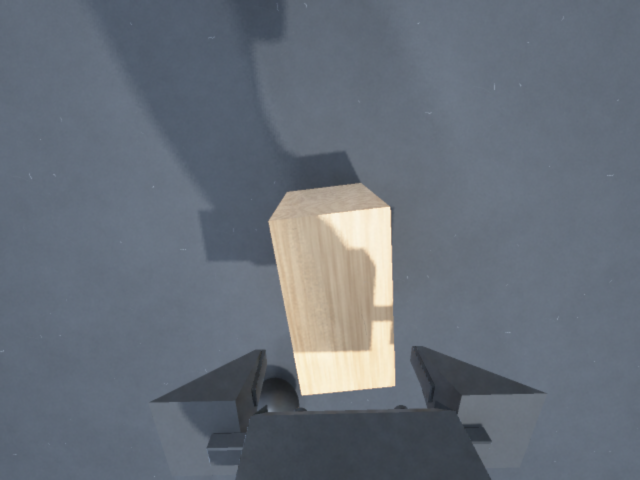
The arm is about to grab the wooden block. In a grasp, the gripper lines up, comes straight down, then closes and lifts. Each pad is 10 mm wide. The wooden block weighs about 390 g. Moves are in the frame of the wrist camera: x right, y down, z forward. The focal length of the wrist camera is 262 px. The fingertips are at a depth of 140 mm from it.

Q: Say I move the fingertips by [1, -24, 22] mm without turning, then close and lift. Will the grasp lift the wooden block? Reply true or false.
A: true
